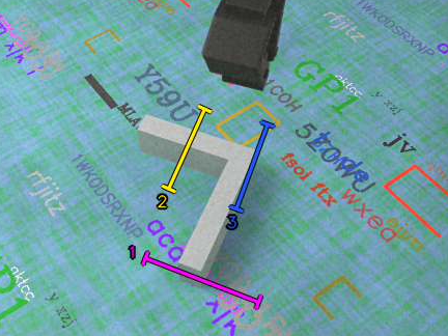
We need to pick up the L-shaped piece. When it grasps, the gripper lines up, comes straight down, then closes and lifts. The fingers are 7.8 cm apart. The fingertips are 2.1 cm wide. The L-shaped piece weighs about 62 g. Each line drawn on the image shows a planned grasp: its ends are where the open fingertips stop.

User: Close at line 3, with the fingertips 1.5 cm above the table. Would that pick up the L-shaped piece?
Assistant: No
